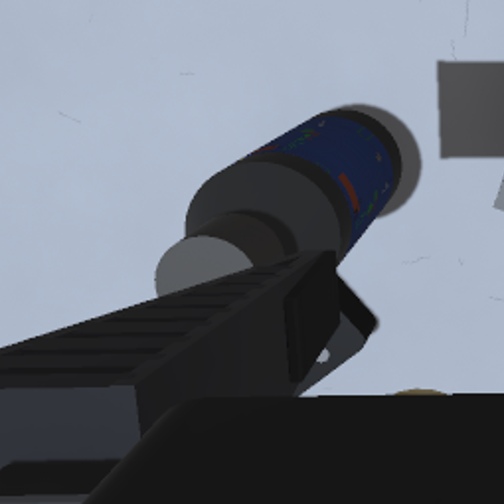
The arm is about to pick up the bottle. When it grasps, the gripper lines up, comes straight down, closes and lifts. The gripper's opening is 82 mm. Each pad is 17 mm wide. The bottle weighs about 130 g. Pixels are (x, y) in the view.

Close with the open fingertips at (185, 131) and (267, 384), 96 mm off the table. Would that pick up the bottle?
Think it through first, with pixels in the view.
Way in: clear.
The fingers overlap it by 17 mm from their tips.
Width at the pads: 27 mm
Once gripped, the pads press on it head-on.
Weight: about 130 g
Center of mass: (301, 202), 3 mm horizontally from the middle of where it's gripped
The pads can hold that.
Answer: Yes.
